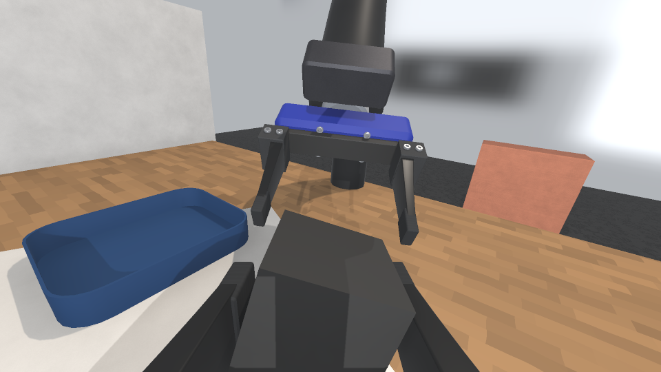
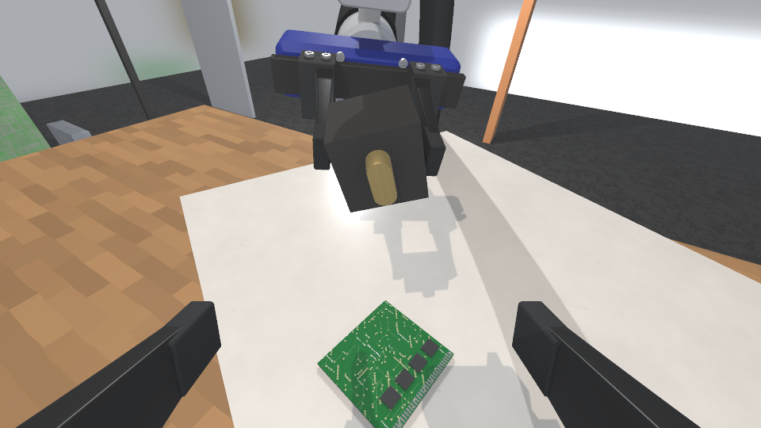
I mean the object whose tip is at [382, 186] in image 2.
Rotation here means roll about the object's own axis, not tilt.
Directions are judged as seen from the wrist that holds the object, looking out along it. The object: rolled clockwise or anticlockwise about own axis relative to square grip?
Clockwise

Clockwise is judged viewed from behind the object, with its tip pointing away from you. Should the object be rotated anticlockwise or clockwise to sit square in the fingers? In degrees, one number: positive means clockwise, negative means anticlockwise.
-18

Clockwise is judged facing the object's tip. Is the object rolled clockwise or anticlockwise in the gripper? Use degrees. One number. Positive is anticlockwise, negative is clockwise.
18

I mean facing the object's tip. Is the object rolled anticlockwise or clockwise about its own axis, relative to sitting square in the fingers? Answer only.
Anticlockwise
